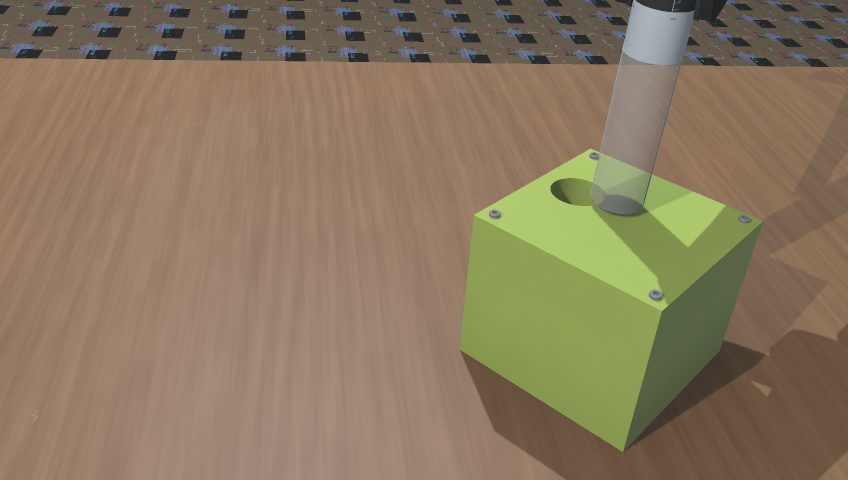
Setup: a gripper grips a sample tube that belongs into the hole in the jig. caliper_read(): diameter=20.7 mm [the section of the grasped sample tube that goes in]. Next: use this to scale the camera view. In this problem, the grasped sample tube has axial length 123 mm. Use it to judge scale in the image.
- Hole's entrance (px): (577, 191)
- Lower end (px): (616, 201)
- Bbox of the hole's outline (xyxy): [550, 178, 605, 206]
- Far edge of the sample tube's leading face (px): (618, 190)
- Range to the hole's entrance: 33.8 cm
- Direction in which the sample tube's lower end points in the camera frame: [-0.08, 0.82, 0.57]
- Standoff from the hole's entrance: 0.0017 m
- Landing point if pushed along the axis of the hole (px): (615, 205)
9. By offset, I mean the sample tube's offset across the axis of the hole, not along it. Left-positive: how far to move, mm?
15.4 mm
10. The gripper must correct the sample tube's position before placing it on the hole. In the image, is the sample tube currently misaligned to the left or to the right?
To the right
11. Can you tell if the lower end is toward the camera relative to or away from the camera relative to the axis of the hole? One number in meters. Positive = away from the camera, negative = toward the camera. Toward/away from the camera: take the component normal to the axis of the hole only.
-0.0052
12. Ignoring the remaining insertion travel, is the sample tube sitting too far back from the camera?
No.
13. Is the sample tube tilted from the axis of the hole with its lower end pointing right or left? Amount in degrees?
Left, 1 deg
